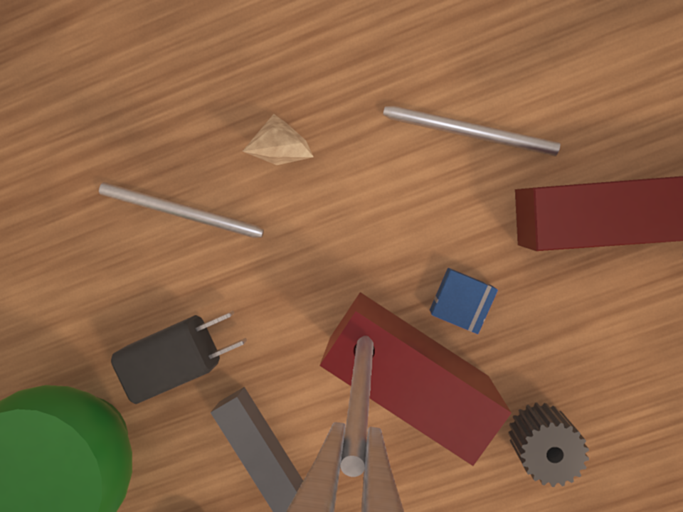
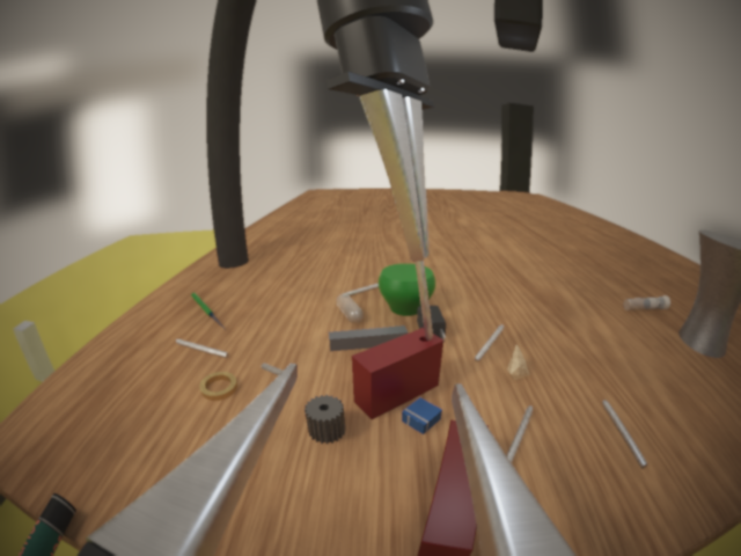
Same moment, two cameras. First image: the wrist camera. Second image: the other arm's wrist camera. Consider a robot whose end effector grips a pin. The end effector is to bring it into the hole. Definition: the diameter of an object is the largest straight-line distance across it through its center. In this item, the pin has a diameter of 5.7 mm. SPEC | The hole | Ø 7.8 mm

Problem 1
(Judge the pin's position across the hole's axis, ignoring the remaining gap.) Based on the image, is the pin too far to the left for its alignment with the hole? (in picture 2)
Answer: No

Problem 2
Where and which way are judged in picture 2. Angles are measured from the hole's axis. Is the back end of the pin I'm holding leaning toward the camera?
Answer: No.

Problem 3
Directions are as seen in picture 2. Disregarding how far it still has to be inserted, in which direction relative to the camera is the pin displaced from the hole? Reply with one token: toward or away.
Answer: toward

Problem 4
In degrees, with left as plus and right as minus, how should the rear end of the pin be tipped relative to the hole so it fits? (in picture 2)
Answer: -10°

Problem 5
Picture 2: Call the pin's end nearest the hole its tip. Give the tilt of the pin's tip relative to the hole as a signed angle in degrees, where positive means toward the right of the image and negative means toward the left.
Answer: +10°
